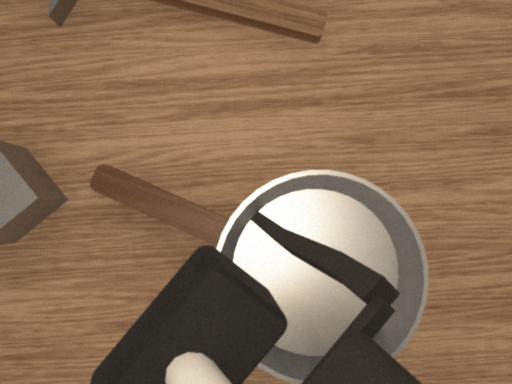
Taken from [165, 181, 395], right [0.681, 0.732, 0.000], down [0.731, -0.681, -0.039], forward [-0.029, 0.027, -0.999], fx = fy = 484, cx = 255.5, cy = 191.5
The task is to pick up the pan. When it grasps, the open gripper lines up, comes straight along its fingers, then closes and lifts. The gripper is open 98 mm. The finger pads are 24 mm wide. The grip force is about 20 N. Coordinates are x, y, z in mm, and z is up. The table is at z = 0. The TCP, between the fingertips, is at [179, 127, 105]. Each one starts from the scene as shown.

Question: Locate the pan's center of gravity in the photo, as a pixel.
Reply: [307, 269]

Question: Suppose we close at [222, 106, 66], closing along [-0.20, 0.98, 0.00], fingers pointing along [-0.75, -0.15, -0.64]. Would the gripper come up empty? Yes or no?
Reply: Yes

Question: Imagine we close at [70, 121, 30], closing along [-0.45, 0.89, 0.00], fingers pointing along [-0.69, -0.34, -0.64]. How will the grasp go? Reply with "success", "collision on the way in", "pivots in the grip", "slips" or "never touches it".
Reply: pivots in the grip
